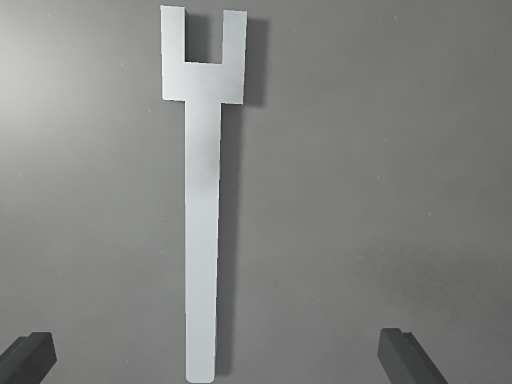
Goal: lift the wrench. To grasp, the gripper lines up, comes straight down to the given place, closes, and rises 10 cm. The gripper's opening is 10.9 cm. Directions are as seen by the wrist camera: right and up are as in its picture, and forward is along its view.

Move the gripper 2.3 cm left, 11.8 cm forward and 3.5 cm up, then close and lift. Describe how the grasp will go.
The fingers miss it, and close on air.

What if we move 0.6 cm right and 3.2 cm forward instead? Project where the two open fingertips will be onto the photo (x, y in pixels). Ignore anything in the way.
(116, 309) and (363, 307)

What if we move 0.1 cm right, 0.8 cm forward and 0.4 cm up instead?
(72, 325) and (373, 322)

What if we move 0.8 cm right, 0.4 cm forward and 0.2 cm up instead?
(84, 334) and (395, 331)

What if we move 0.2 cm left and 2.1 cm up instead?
(49, 283) and (372, 281)

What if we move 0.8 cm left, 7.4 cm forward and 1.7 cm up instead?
(125, 251) and (313, 250)

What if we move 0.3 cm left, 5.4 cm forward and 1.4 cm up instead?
(118, 266) and (330, 264)
